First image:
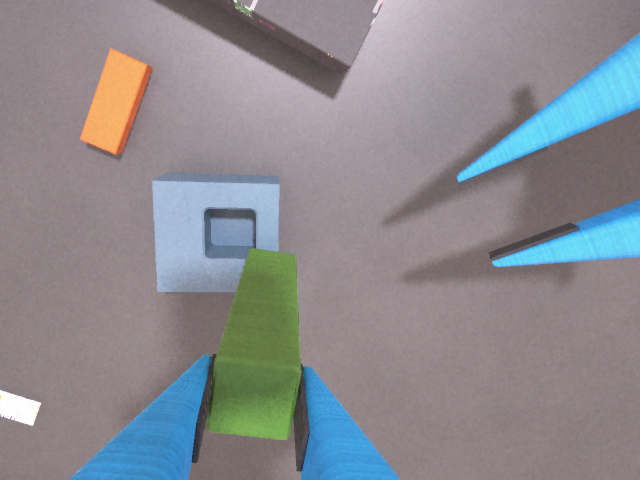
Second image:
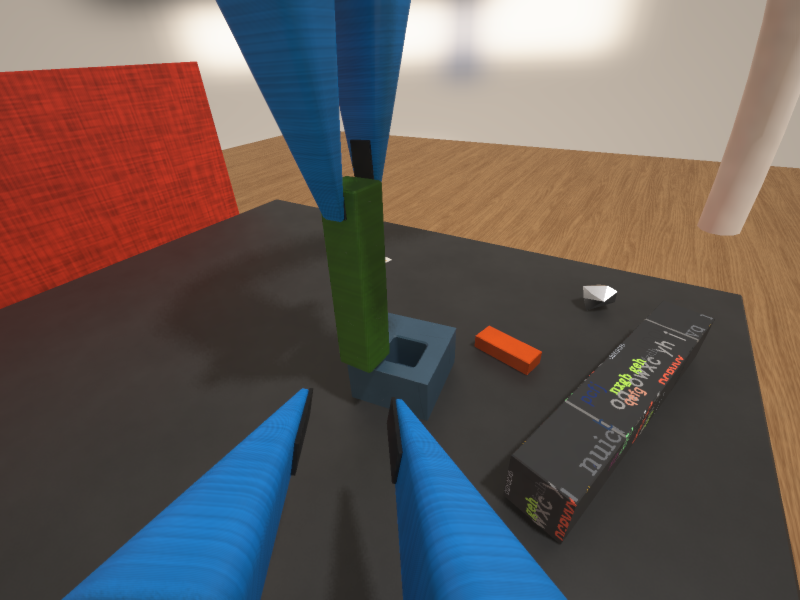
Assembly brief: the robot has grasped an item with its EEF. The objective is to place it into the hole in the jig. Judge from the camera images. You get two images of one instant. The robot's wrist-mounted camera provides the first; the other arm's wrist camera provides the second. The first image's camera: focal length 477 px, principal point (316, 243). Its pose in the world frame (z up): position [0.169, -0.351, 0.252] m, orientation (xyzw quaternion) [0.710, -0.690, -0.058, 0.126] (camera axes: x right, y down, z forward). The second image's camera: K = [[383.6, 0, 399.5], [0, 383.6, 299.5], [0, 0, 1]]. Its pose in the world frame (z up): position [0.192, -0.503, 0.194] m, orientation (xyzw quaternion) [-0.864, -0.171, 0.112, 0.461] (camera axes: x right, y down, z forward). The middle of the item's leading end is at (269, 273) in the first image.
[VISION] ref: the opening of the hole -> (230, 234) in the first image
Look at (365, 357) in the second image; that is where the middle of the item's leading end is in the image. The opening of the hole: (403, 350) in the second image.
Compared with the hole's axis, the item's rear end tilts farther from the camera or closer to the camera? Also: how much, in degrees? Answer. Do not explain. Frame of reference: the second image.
2° farther
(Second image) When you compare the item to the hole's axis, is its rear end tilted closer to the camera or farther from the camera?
Farther
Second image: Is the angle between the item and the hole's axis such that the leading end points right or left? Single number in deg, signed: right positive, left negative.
-1
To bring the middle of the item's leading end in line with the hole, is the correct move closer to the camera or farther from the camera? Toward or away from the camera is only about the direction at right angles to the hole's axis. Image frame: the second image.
Farther
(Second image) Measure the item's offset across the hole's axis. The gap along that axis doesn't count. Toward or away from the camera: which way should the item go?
Away from the camera
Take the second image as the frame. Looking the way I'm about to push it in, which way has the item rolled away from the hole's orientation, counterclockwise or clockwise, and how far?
Clockwise, 8°.
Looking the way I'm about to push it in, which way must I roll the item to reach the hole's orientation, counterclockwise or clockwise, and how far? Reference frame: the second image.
Counterclockwise, 8°.
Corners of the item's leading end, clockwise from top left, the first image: (251, 249), (294, 255), (287, 296), (245, 290)
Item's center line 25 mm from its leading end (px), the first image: (267, 291)
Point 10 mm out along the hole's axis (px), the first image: (228, 240)
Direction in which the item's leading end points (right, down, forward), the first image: [-0.05, -0.26, 0.96]
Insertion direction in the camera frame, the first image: [-0.09, -0.26, 0.96]
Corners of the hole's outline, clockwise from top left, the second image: (394, 335), (427, 343), (414, 367), (378, 357)
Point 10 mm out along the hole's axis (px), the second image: (403, 338)
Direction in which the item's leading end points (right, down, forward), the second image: [0.02, 0.85, 0.52]
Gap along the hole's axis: 3.9 mm
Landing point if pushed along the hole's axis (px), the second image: (366, 362)
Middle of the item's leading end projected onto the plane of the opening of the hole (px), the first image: (269, 270)
